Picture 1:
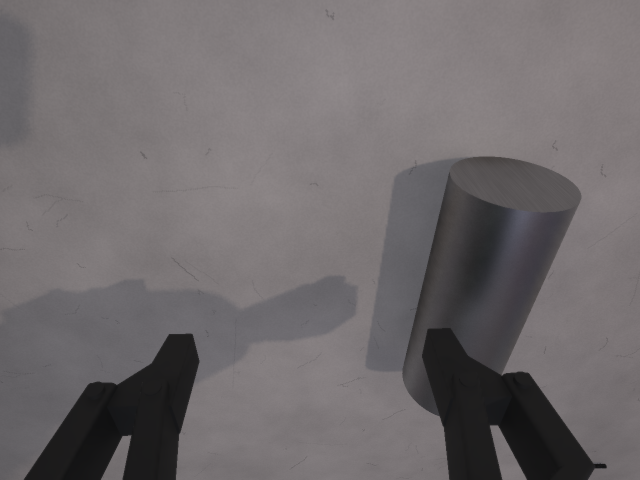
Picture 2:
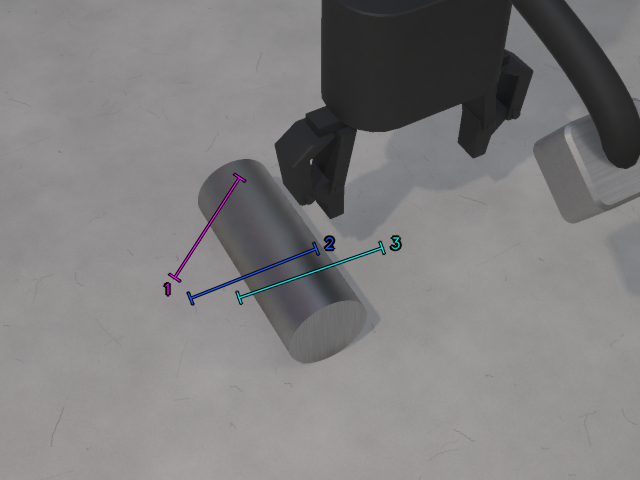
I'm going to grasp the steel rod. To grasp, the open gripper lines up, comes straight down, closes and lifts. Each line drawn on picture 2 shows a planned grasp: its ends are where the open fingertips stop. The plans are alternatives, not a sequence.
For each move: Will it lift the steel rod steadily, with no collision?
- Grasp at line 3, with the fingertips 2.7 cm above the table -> No
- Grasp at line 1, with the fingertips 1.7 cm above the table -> No
